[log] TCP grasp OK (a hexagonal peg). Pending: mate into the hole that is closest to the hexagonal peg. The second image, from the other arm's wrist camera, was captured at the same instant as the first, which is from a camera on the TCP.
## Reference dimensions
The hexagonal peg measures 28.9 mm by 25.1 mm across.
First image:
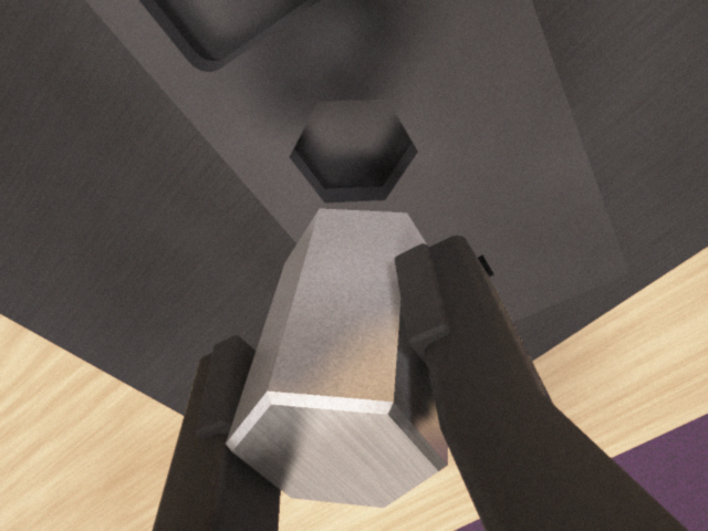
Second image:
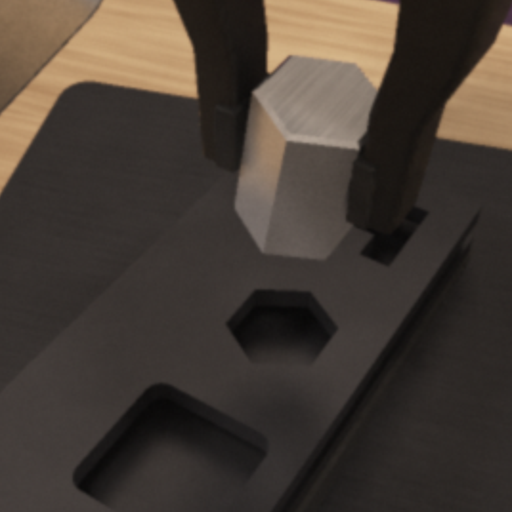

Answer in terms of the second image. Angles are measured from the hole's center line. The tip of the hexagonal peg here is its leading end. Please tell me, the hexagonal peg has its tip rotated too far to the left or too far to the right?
Too far to the left.
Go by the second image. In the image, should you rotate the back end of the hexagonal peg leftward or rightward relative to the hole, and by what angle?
Leftward, 6°
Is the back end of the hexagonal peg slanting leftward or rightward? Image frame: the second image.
It slants rightward.
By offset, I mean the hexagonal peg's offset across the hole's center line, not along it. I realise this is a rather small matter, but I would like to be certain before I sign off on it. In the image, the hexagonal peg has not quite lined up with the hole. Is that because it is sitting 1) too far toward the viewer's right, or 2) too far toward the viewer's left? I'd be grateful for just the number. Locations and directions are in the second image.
1
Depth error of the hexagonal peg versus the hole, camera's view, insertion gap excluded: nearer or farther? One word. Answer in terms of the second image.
farther
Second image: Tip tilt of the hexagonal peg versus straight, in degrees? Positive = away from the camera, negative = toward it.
+7°
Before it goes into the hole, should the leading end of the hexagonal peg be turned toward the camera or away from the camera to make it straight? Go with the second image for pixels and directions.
toward
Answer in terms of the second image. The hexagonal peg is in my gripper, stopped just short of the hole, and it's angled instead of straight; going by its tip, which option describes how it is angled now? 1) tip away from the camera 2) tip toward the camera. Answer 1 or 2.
1
